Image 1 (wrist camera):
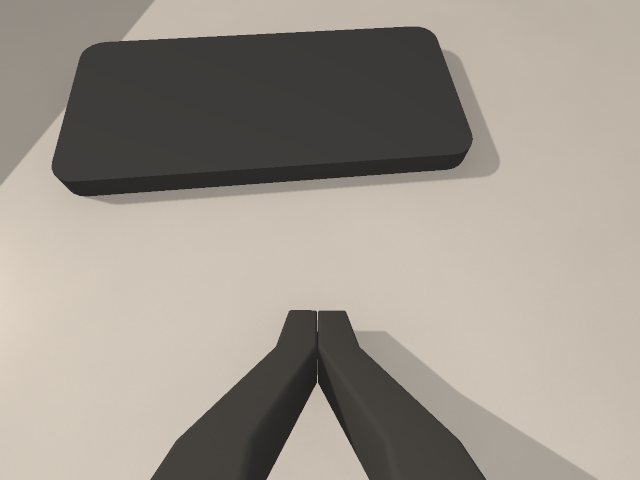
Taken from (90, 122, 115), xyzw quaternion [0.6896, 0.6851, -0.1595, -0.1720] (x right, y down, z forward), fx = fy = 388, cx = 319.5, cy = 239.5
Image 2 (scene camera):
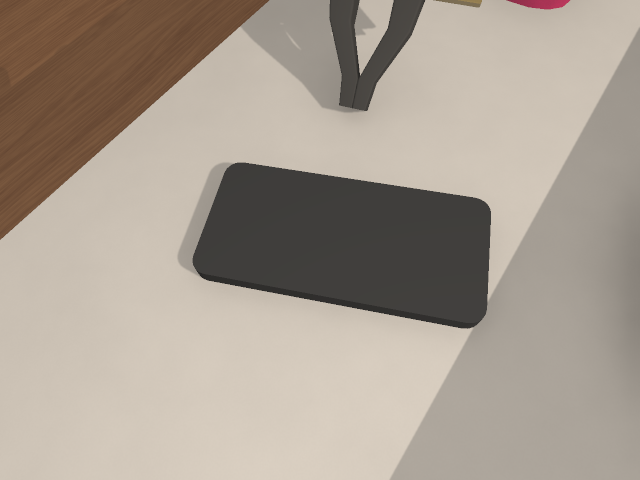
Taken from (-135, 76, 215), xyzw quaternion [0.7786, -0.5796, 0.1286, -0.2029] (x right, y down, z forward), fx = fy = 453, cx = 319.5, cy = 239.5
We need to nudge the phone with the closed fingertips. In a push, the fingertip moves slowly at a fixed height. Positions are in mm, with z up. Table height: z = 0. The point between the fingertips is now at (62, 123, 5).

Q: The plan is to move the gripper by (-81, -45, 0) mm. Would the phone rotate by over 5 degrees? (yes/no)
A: yes
